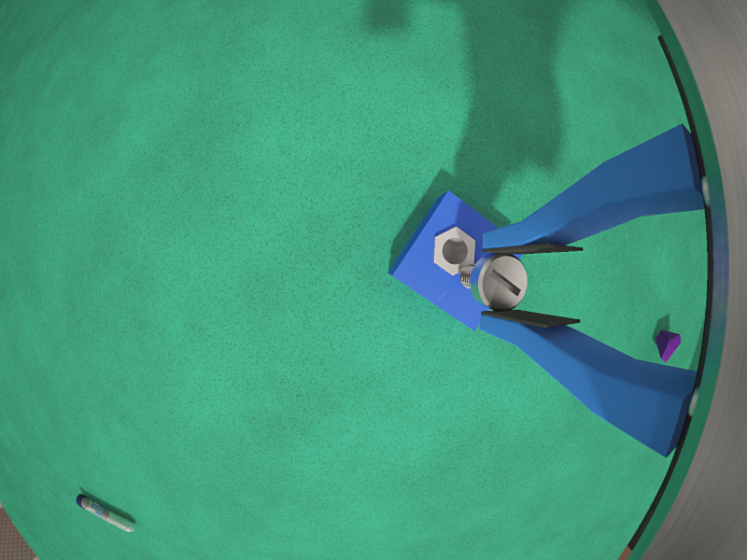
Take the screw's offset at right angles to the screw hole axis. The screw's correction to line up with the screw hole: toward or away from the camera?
Toward
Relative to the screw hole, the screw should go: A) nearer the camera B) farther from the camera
A
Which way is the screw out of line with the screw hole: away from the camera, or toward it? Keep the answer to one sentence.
It is out of line away from the camera.
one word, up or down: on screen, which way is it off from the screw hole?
down
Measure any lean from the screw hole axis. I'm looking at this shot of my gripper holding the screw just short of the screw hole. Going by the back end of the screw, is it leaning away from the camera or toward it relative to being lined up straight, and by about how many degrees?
Away from the camera, 3°
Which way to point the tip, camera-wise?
Away from the camera.
